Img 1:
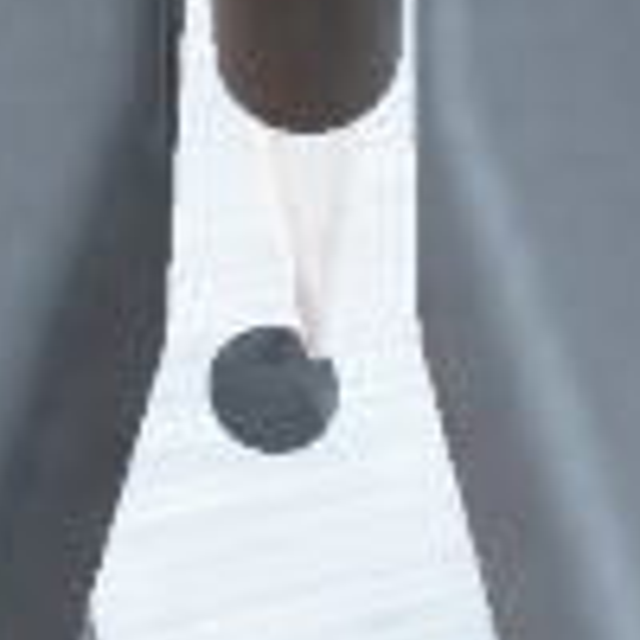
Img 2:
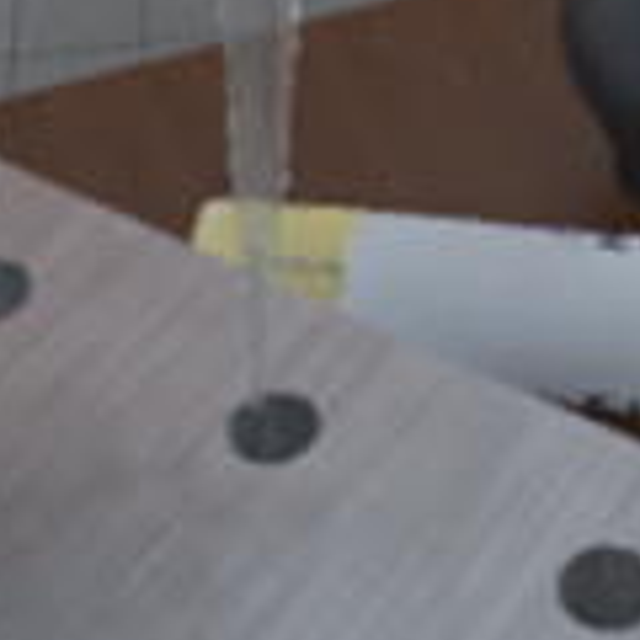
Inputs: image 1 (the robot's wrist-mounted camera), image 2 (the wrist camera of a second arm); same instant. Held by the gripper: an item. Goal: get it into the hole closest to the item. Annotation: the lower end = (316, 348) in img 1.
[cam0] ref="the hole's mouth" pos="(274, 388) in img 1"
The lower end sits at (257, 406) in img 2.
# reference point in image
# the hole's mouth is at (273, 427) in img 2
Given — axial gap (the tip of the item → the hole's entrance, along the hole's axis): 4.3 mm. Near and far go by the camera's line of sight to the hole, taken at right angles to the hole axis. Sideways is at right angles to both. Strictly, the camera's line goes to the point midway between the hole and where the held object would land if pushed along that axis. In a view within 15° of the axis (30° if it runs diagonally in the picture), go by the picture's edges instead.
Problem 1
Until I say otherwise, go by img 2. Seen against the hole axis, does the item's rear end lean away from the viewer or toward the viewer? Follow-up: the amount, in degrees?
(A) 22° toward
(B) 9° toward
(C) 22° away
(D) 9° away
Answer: D
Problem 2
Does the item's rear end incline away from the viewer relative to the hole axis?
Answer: Yes
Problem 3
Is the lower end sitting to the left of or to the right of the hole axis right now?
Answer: Left
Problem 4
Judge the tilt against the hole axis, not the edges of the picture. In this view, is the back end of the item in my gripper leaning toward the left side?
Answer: No
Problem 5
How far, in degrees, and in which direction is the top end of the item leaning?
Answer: 7° to the right
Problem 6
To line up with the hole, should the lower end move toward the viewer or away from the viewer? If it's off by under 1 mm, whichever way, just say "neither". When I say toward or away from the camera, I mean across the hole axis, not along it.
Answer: Away
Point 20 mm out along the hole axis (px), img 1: (339, 245)
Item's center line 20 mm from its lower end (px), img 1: (313, 226)
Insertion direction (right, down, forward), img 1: [-0.21, 0.54, 0.81]
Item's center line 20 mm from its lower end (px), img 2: (259, 177)
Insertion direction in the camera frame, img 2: [0.03, 0.80, 0.60]
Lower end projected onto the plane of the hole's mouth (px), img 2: (263, 444)
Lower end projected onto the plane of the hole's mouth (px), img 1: (302, 377)
